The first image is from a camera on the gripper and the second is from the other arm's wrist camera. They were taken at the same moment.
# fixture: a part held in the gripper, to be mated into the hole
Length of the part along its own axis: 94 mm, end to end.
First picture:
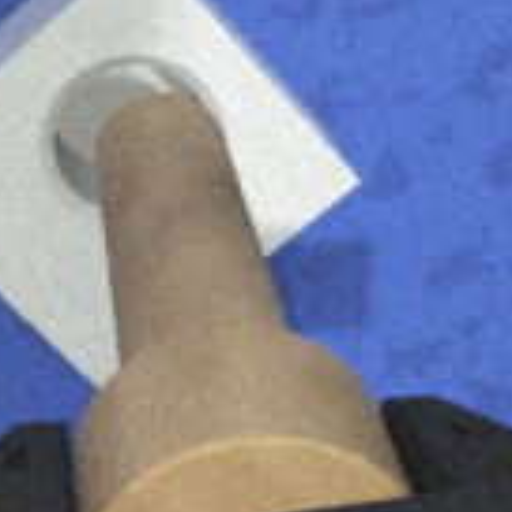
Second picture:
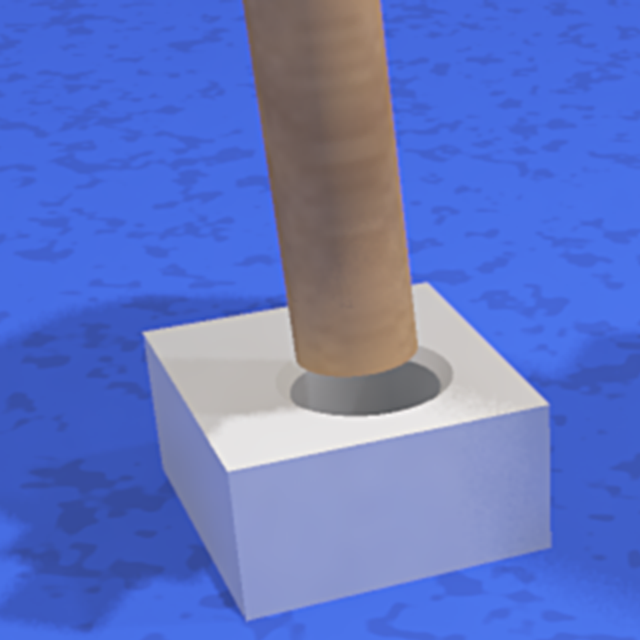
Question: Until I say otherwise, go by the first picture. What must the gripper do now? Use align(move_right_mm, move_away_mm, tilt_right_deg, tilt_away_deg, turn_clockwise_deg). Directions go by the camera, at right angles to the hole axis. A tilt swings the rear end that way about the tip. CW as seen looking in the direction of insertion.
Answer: align(-3.4, -0.3, 2, -3, 0)
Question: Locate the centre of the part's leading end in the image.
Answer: (160, 154)
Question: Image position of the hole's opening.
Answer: (133, 145)
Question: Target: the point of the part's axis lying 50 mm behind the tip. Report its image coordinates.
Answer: (198, 326)
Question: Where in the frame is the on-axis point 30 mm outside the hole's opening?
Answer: (152, 221)
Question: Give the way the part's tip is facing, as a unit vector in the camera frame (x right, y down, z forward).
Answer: [0.01, -0.49, 0.87]
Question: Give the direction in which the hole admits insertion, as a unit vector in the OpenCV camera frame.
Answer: [0.00, -0.43, 0.90]
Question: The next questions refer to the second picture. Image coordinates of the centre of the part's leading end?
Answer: (357, 351)
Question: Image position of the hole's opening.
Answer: (364, 376)
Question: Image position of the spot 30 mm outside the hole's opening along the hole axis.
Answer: (351, 187)
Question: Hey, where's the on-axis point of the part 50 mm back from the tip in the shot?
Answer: (312, 9)
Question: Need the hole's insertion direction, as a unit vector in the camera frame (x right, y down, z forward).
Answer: [0.00, 0.85, 0.53]
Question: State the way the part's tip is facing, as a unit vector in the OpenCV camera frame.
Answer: [0.05, 0.86, 0.51]
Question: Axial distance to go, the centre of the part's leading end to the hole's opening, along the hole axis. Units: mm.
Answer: 5.8 mm
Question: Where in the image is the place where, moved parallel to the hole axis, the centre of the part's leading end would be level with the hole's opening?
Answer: (359, 386)
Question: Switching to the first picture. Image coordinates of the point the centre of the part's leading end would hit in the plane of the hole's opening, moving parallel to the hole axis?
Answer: (156, 141)
